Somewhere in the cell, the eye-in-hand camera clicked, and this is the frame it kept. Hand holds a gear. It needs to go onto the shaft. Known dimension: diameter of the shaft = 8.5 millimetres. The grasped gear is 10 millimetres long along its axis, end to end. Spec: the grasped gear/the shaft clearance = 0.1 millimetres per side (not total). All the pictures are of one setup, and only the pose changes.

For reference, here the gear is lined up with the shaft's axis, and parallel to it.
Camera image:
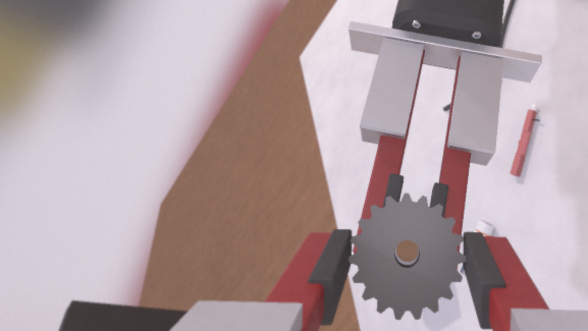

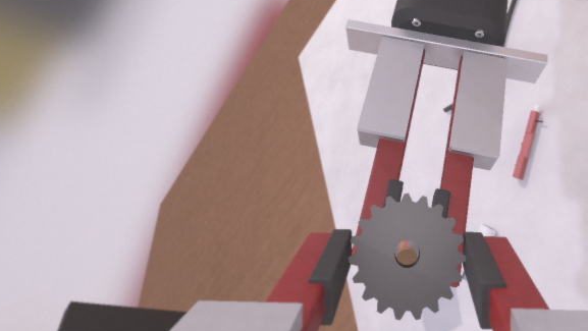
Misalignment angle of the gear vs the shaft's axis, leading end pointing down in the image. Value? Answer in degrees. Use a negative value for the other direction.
-0.3
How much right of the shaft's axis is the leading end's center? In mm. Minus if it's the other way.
0.1
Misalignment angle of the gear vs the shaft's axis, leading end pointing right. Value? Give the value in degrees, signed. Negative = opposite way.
-0.7
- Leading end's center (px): (407, 251)

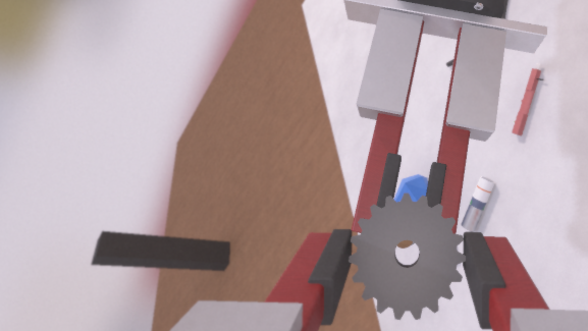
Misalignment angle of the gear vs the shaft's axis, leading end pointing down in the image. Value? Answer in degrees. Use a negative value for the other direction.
8.7
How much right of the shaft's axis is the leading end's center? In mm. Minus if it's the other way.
1.7
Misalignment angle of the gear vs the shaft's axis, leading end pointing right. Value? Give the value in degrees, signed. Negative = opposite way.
-0.5
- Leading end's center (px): (407, 251)

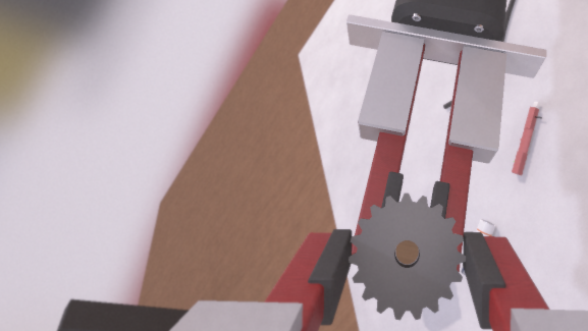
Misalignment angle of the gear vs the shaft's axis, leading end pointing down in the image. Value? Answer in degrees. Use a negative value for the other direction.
0.2
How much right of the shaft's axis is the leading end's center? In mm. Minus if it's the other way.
0.0
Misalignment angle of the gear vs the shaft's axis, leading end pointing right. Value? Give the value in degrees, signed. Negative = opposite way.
0.1
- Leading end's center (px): (407, 251)

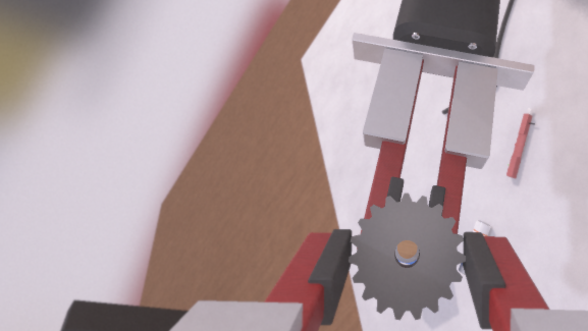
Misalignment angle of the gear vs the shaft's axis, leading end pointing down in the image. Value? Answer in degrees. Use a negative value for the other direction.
0.0
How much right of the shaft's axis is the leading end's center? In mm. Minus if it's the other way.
0.0
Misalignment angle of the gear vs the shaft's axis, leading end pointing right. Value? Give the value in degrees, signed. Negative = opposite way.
0.2
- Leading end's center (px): (407, 251)

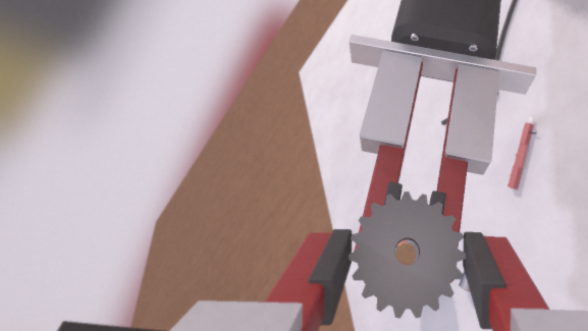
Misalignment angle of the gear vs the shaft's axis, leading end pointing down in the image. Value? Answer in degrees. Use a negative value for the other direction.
4.1
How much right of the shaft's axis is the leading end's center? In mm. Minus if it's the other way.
0.6
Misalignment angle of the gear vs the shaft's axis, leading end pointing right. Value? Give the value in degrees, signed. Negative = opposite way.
-0.4
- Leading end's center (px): (407, 252)

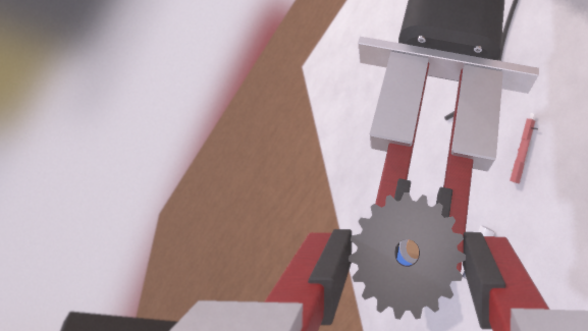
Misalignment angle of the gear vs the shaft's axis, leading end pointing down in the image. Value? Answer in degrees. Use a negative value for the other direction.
1.7
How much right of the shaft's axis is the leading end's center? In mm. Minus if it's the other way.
-3.9
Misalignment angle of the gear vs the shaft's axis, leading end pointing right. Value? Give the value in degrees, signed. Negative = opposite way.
-0.1
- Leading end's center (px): (407, 252)

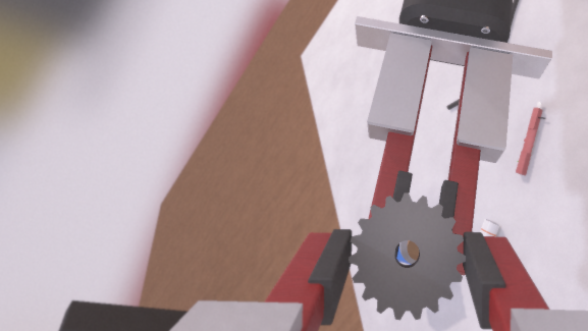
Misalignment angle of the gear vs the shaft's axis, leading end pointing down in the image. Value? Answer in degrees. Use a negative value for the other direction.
0.0
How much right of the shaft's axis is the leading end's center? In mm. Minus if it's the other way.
-4.2
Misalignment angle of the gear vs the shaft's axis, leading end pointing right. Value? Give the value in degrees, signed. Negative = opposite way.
0.0
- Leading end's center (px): (407, 251)
